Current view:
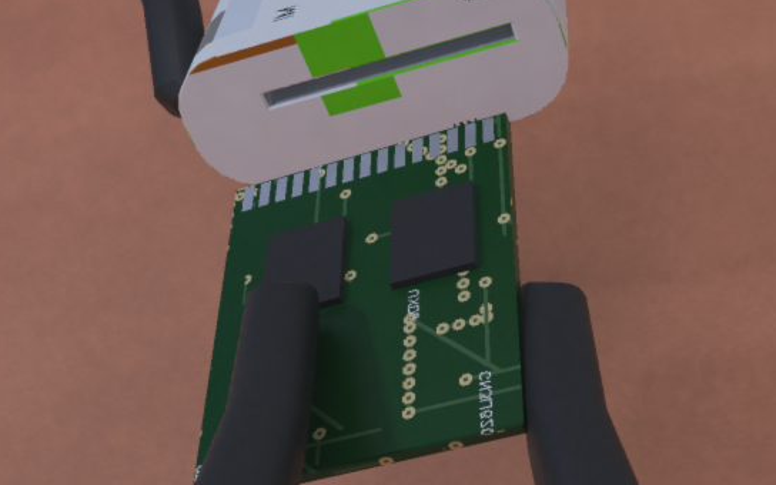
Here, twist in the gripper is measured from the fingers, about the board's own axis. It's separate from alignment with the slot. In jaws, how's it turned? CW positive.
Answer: -22°

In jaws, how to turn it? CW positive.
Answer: +22°

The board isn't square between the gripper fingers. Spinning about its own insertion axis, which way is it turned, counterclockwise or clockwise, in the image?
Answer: counterclockwise

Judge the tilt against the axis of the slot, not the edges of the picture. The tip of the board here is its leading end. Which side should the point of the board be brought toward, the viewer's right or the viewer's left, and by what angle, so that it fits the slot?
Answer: The viewer's right, 5°

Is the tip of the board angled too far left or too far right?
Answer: Too far left

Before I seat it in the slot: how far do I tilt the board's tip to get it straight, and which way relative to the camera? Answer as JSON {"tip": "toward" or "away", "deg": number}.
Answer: {"tip": "away", "deg": 10}

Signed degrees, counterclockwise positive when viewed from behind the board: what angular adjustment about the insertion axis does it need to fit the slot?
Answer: -2

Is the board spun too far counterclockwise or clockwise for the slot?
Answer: Counterclockwise
